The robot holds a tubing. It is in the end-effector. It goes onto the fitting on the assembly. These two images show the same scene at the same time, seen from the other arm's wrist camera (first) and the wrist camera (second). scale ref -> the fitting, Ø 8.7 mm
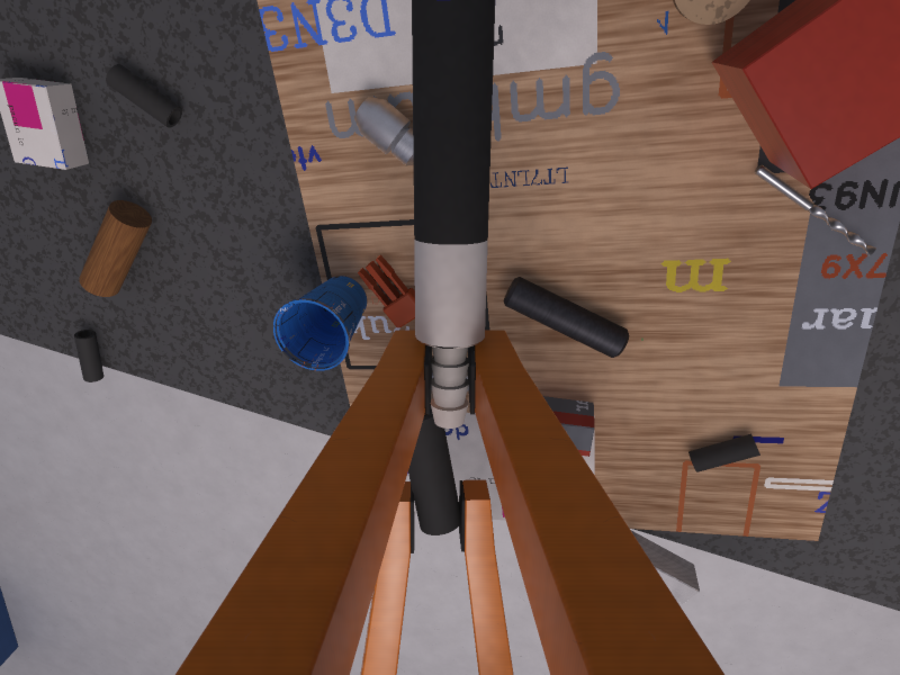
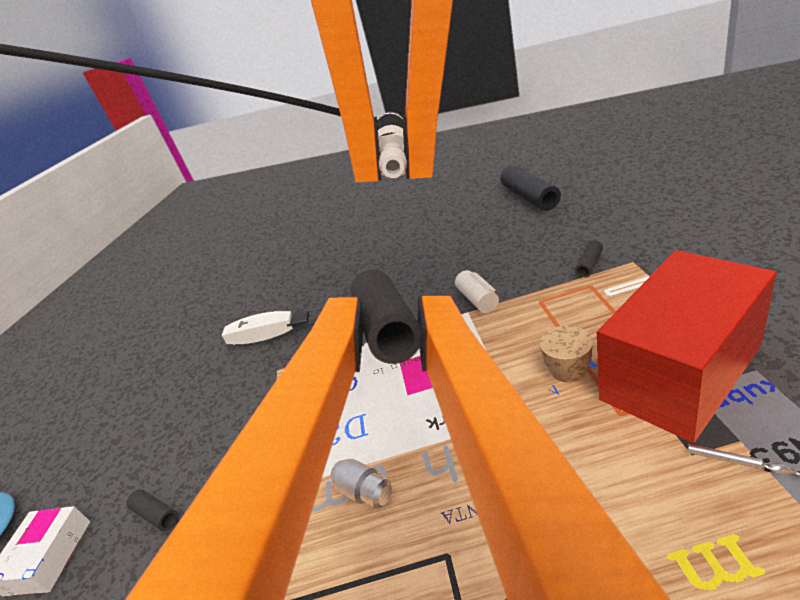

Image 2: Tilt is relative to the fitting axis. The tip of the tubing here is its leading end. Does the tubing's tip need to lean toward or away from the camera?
It needs to lean toward the camera.
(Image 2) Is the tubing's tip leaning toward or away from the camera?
It's leaning away from the camera.
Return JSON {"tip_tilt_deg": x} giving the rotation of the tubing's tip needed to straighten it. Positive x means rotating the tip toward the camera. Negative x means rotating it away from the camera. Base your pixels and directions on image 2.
{"tip_tilt_deg": 6}
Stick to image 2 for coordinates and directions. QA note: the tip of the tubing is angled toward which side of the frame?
Left
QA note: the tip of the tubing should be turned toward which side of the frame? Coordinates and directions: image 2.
Right
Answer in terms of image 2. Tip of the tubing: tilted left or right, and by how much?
Left by 10°
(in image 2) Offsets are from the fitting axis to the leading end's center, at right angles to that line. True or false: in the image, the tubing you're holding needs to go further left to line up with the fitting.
False
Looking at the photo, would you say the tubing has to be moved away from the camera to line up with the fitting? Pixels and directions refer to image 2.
No
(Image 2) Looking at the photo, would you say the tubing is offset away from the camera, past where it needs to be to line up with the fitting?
Yes
